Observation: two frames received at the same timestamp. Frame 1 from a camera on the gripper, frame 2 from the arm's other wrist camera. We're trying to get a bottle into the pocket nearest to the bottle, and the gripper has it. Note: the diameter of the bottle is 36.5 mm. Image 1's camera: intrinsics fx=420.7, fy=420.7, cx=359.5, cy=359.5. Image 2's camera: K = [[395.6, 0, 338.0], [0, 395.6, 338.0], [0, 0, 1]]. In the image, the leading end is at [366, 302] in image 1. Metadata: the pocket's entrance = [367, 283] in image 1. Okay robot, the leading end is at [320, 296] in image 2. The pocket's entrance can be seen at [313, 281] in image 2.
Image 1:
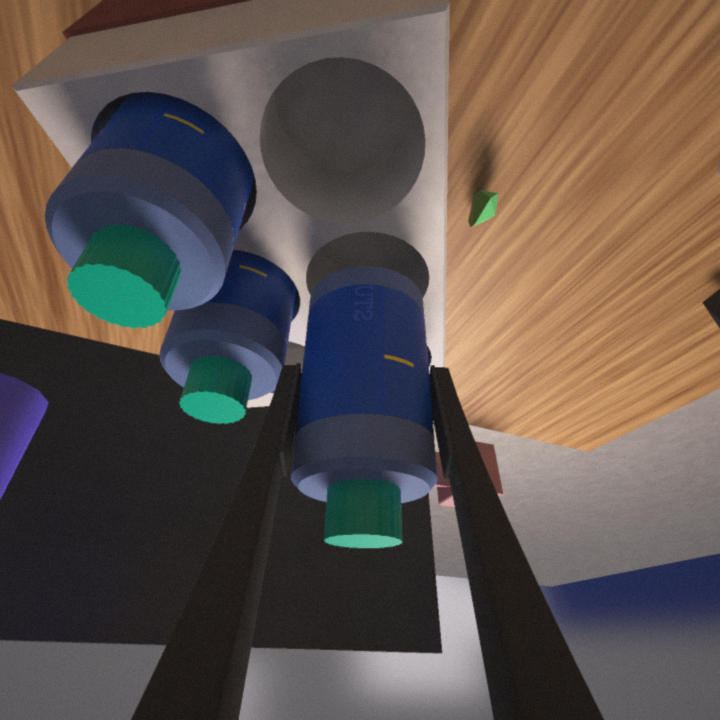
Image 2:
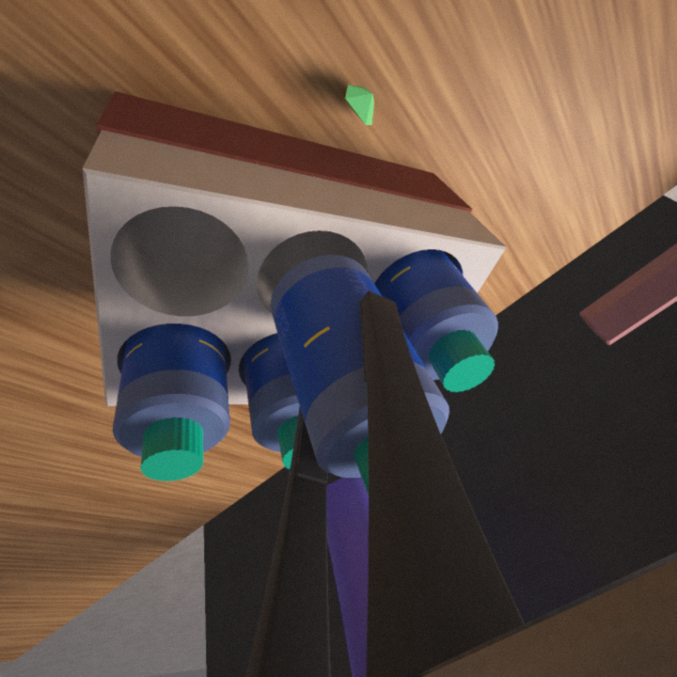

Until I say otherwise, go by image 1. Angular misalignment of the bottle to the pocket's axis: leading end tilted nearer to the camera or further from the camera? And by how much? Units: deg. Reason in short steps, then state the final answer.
If it were straight, the bottle would be seen about 46° from end-on
It's seen about 50° from end-on
Its rear end leans 50 - 46 = 4° further from the camera, so its leading end points nearer to the camera
So: 4 degrees nearer
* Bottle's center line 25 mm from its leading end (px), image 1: [365, 367]
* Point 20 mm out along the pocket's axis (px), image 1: [367, 328]
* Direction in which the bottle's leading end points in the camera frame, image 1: [0.02, -0.84, 0.54]
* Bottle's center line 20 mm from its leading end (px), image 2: [338, 334]
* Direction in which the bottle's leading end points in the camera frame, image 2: [-0.31, -0.69, 0.65]
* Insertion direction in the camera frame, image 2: [-0.25, -0.68, 0.69]
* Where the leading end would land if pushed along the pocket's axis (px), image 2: [315, 283]
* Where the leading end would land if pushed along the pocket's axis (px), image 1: [366, 285]

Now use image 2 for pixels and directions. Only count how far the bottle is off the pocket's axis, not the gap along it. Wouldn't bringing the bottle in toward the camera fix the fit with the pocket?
Yes
